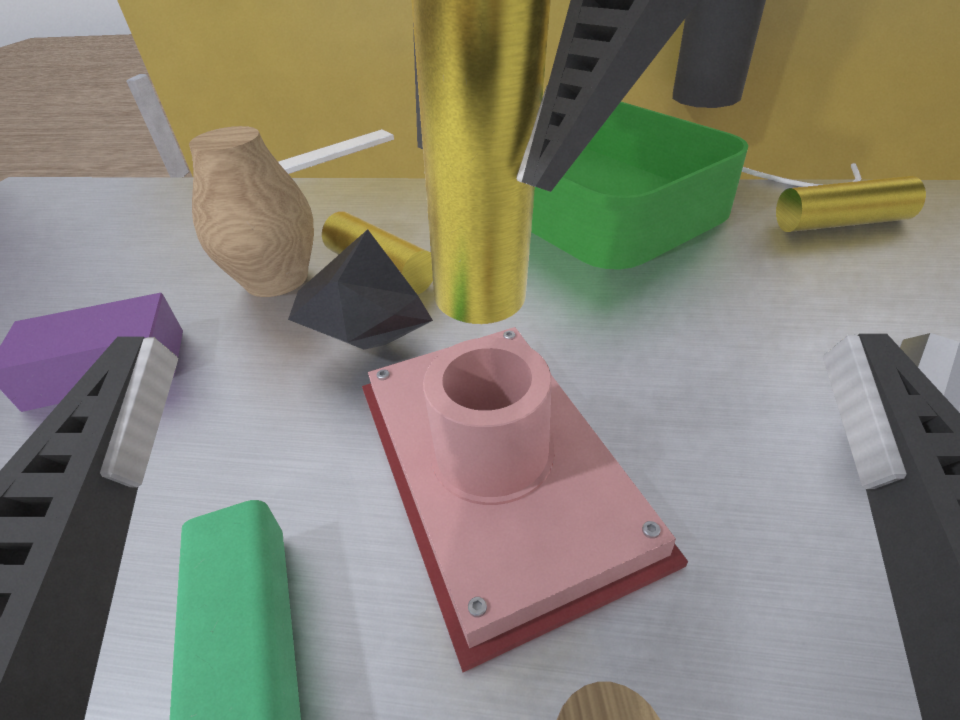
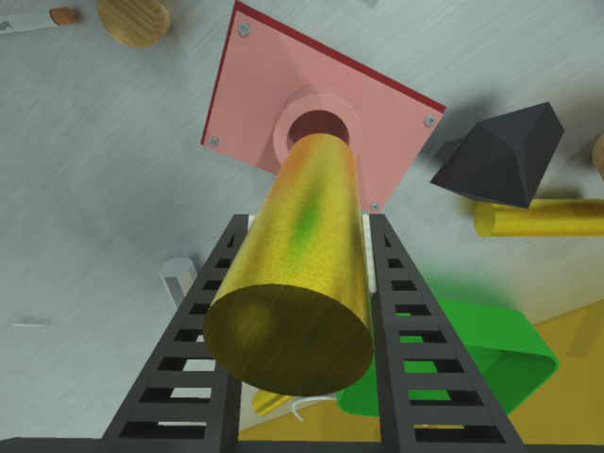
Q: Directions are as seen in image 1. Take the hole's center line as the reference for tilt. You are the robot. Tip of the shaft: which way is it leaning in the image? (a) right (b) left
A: b
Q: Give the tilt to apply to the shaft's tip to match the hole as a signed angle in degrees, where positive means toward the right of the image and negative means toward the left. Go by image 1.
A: +3.4°
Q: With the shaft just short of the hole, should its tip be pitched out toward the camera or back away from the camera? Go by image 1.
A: Out toward the camera
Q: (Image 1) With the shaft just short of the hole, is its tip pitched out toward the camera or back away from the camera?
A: Back away from the camera
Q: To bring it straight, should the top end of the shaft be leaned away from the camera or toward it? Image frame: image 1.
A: Lean it 5.0 degrees away from the camera.
